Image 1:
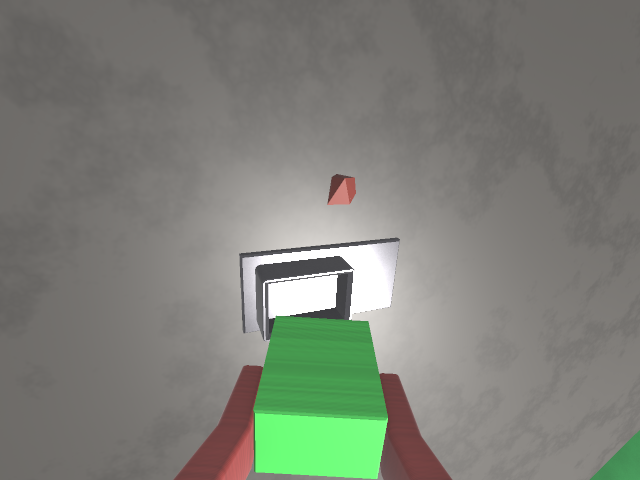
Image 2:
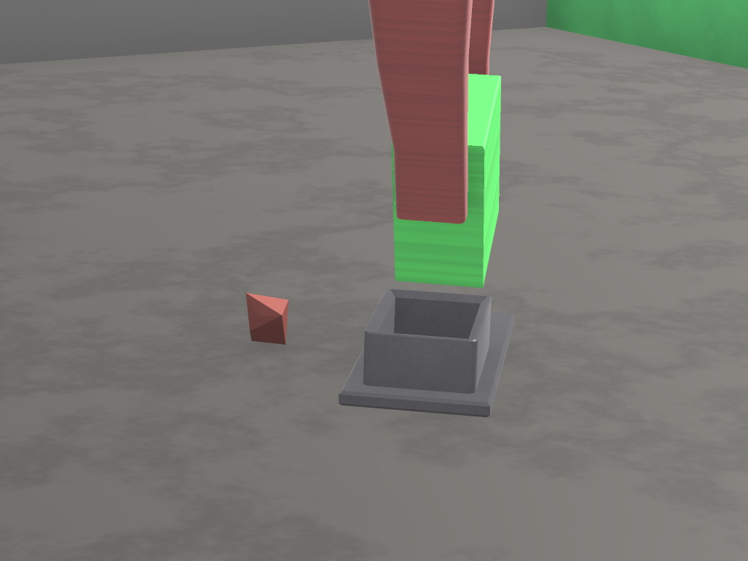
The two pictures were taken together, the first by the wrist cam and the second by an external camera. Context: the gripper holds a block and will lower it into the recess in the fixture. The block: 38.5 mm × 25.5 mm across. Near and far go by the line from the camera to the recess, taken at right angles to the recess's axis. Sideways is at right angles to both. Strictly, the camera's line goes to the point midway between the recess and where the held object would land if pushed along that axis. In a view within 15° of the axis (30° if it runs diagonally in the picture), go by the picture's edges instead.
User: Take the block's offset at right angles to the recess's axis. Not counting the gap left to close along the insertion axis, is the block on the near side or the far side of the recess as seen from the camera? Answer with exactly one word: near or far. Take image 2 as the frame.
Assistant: near

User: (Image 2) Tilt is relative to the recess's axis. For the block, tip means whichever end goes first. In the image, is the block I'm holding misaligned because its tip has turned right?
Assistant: Yes

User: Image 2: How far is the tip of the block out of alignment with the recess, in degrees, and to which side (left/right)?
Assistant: 2.2 degrees, right

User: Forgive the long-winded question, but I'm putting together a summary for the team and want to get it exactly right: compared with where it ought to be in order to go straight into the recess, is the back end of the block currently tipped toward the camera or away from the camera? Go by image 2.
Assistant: Toward

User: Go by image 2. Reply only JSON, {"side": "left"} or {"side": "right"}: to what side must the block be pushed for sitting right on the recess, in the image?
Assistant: {"side": "left"}

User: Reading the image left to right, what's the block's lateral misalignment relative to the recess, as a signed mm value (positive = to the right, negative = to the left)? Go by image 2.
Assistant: +4.7 mm
